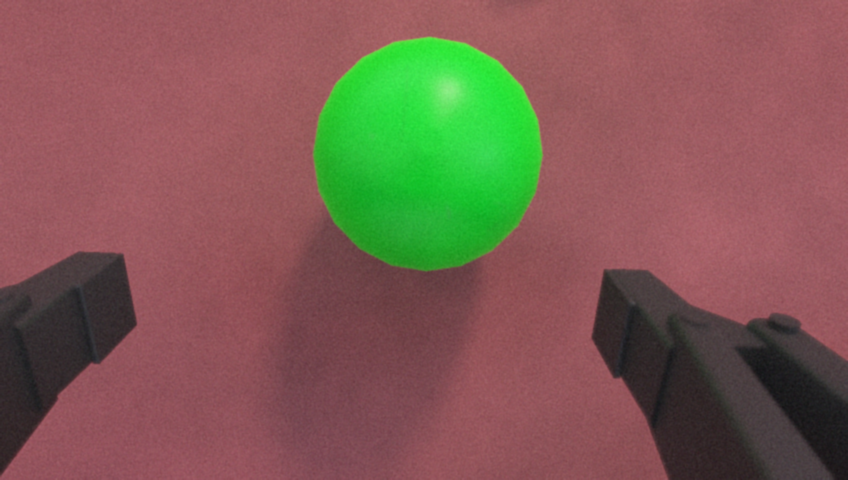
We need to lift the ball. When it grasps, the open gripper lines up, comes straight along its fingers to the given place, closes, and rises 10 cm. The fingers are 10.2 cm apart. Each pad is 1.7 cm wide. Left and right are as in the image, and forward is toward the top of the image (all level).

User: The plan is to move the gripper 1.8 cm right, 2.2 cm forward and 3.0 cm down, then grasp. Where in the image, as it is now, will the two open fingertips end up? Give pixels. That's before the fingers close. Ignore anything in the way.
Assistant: [255, 194] and [624, 207]

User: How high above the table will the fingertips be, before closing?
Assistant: 0.9 cm

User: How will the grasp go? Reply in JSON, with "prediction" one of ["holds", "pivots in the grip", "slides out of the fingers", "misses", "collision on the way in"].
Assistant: {"prediction": "holds"}

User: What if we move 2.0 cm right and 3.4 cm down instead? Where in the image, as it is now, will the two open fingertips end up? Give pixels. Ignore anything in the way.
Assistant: [267, 273] and [623, 285]

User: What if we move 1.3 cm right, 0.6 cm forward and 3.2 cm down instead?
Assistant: [239, 253] and [601, 264]

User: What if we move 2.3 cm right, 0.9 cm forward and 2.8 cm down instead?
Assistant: [271, 242] and [643, 254]
